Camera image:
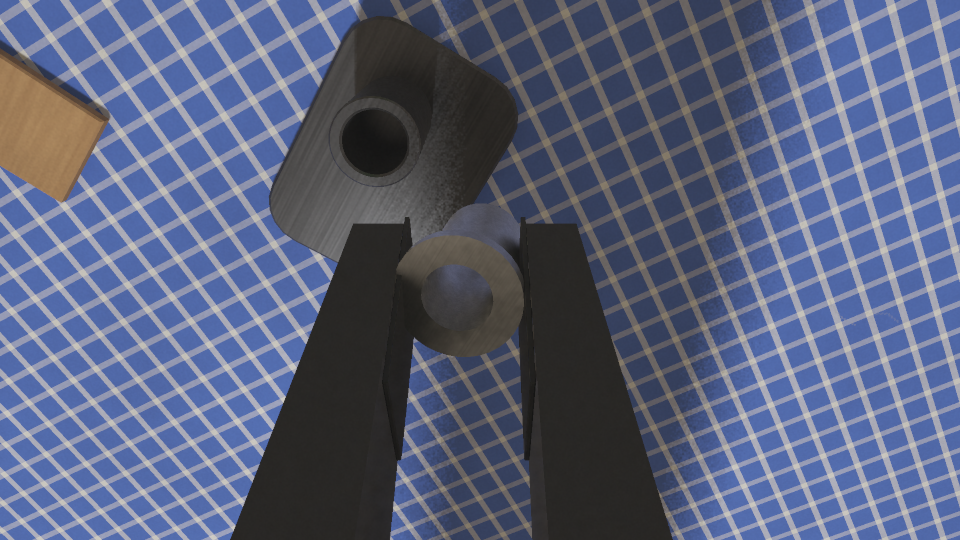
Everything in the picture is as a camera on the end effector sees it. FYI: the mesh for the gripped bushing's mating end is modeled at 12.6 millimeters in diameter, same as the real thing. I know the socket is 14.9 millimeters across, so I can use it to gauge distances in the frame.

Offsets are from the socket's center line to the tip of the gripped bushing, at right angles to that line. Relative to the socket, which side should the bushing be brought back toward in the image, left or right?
Left
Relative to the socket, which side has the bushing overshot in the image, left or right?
Right
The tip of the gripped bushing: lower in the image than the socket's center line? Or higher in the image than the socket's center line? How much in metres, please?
0.0030 m lower
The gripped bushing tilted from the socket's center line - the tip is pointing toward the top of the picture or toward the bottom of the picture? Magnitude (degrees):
0°
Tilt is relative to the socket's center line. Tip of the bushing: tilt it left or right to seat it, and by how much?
Left by 10°
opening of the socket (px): (374, 143)
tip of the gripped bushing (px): (483, 242)
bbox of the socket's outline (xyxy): [341, 110, 407, 174]
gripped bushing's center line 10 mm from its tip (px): (471, 268)
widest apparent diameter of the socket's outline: 68 px
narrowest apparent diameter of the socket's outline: 63 px
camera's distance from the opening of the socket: 15.5 cm
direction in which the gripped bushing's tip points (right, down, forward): [0.17, -0.38, 0.91]
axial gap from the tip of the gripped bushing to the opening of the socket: 0.0539 m
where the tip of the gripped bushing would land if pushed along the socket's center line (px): (484, 156)
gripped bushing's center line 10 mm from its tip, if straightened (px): (483, 268)
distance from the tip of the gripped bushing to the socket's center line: 0.0251 m
